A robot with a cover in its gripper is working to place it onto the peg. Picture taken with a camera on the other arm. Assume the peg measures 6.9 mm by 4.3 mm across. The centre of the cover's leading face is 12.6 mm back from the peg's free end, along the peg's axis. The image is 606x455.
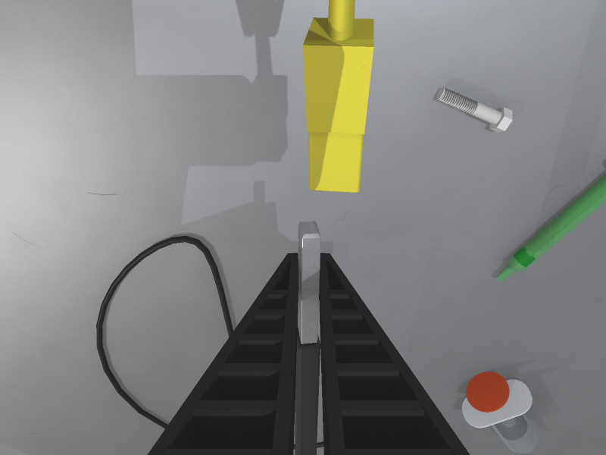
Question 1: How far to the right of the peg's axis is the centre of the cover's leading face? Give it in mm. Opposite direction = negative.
5.4

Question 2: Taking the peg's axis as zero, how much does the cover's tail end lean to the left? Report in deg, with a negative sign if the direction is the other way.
1

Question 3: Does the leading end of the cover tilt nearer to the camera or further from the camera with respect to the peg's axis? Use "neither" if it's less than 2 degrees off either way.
Further

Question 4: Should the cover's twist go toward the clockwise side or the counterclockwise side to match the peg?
counterclockwise

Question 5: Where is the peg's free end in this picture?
[309, 227]

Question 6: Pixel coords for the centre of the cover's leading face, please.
[335, 175]

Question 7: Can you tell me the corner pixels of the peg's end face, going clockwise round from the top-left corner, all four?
[300, 221], [315, 220], [319, 234], [303, 234]

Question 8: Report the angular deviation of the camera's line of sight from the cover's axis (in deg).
58

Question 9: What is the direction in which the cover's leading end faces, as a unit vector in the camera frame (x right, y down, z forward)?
[0.01, 0.78, 0.63]

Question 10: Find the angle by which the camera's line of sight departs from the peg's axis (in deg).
60

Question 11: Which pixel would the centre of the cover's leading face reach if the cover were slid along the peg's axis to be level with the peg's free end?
[333, 226]

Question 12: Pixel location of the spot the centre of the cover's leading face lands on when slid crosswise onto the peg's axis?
[310, 175]
